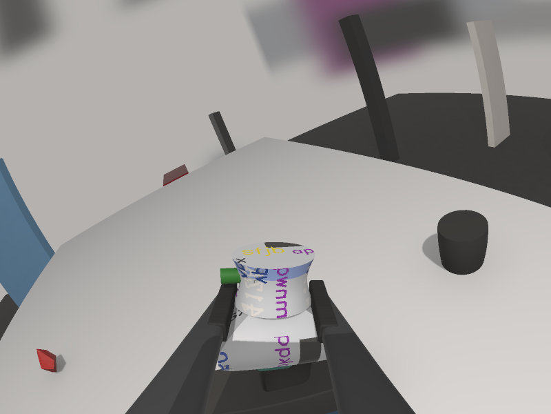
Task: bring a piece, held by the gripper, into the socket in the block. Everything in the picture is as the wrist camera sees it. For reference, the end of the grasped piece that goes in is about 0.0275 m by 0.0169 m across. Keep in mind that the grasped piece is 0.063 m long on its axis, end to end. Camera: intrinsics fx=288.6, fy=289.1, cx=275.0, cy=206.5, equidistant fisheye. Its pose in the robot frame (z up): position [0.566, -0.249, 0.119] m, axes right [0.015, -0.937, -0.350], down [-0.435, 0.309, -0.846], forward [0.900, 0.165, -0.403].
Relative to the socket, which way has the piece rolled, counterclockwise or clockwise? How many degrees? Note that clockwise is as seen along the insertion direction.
counterclockwise, 11 degrees

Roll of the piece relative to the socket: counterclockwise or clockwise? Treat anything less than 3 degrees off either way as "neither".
counterclockwise

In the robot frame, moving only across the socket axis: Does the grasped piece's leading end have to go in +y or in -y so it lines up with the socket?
-y

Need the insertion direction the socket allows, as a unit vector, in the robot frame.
[-0.19, -0.02, -0.98]

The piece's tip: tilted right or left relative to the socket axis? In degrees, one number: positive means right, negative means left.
-21

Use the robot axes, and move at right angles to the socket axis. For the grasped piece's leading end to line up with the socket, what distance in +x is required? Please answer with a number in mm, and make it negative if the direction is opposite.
3.6

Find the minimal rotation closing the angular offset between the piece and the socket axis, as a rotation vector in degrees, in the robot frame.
[-21, -3, 4]

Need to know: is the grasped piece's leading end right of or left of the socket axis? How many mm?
left, 2.9 mm

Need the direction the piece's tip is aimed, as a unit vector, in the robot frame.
[-0.23, 0.35, -0.91]

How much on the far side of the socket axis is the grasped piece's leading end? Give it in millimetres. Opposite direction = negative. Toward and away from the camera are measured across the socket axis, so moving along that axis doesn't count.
-2.7

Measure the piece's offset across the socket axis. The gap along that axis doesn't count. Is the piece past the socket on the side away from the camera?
No

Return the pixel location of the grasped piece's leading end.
(272, 361)

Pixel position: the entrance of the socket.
(285, 373)

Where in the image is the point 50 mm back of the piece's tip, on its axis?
(273, 279)

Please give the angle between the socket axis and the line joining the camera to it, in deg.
46 degrees

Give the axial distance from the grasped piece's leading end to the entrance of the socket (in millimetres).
15.1 mm

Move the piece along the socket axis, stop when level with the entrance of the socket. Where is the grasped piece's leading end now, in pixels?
(282, 379)

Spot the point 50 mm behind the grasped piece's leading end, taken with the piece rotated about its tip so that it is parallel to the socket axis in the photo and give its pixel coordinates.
(232, 286)

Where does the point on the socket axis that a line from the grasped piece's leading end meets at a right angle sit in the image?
(275, 356)
